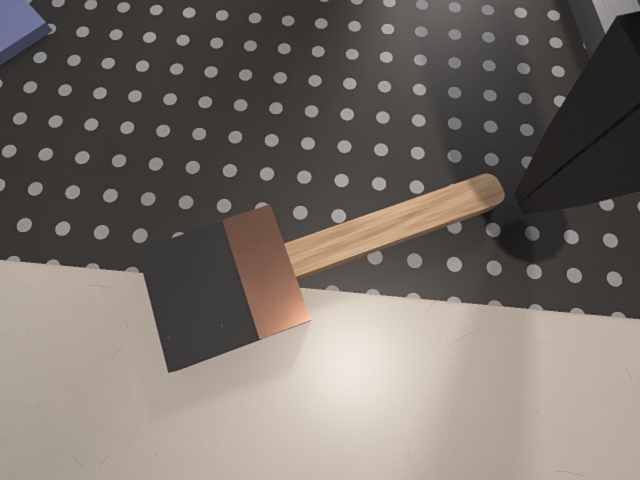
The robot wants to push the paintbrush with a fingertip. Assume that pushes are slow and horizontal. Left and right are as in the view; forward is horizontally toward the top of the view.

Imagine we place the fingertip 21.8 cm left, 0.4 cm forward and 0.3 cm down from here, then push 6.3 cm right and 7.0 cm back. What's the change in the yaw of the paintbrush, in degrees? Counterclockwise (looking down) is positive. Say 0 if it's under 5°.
28
